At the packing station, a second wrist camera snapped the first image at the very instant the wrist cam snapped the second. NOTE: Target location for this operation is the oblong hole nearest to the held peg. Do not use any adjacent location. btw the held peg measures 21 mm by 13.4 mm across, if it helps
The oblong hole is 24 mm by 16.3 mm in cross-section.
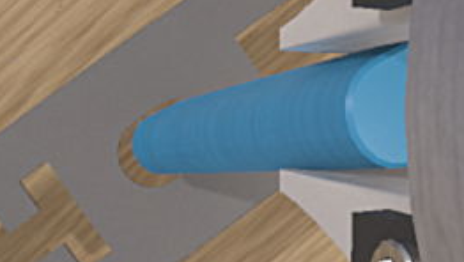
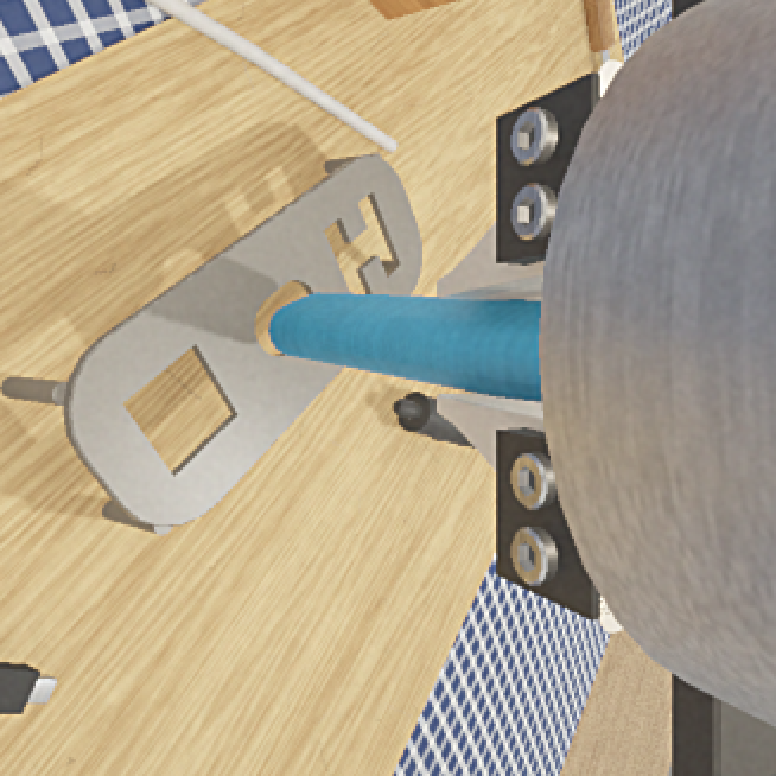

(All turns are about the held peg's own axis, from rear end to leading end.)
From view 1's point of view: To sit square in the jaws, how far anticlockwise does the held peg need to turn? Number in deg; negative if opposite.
-25
